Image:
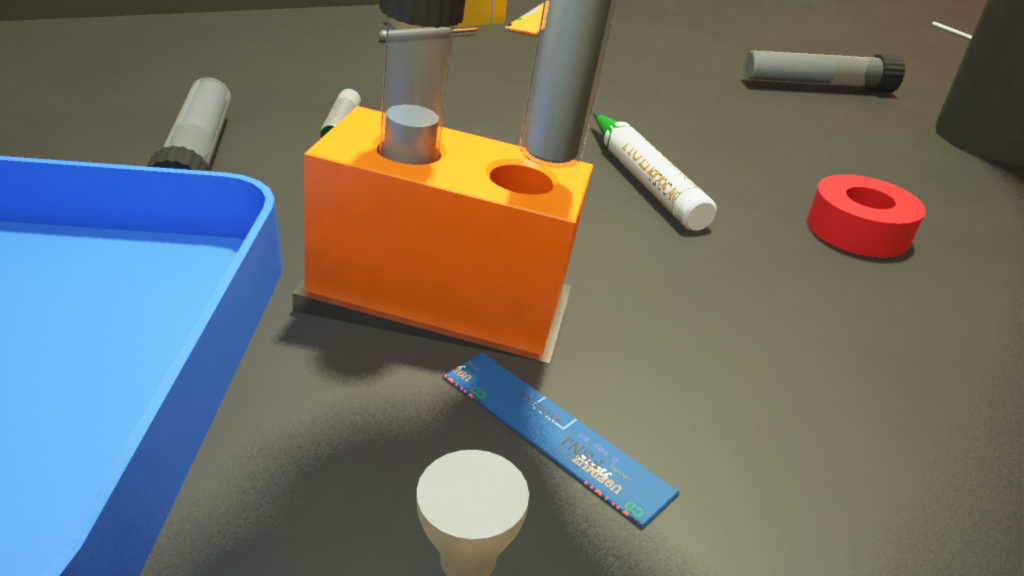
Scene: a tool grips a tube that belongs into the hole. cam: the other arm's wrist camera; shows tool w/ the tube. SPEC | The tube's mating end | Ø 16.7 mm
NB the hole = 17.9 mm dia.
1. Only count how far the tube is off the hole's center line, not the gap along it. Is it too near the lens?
Yes
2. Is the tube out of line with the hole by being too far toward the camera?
Yes
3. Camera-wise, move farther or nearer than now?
Farther
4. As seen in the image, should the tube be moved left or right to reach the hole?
Left
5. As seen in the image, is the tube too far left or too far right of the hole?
Too far right
